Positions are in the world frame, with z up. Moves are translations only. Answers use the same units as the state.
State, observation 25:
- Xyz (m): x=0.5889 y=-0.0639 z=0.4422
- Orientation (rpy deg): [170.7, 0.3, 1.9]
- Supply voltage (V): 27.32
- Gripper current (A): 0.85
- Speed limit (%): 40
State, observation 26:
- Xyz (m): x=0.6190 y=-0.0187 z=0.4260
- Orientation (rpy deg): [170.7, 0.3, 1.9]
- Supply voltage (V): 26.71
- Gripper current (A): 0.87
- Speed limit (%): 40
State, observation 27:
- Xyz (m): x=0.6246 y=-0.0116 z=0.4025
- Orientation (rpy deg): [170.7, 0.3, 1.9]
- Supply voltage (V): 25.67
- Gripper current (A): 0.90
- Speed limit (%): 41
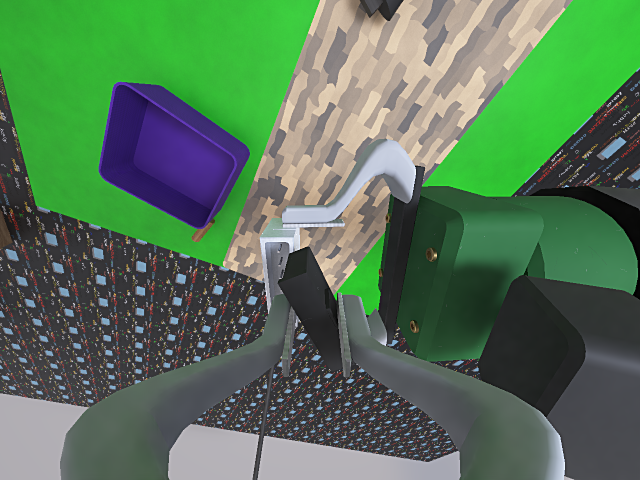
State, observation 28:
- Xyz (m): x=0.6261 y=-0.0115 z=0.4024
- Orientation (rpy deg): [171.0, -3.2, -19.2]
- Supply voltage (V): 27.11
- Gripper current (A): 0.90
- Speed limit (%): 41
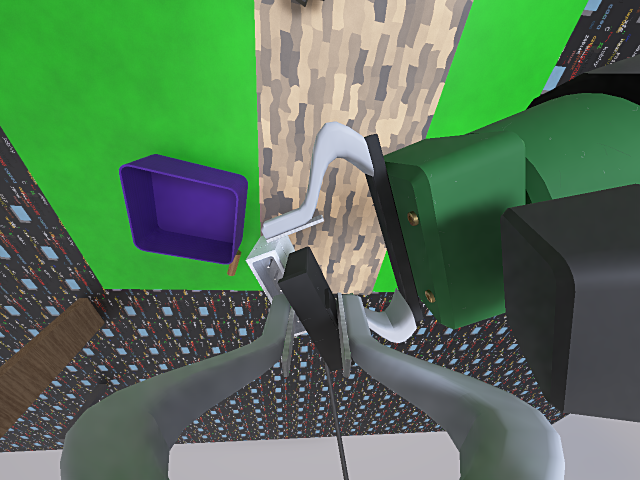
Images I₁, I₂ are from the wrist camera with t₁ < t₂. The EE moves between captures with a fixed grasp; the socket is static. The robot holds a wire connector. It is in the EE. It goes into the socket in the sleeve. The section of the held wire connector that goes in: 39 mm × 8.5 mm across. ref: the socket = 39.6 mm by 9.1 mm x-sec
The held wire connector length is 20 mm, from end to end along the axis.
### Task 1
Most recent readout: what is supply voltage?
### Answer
27.11 V
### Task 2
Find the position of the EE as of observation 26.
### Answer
x=0.6190 y=-0.0187 z=0.4260
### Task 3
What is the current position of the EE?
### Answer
x=0.6261 y=-0.0115 z=0.4024
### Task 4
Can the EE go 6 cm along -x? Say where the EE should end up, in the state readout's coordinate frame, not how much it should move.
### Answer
x=0.5661 y=-0.0115 z=0.4024
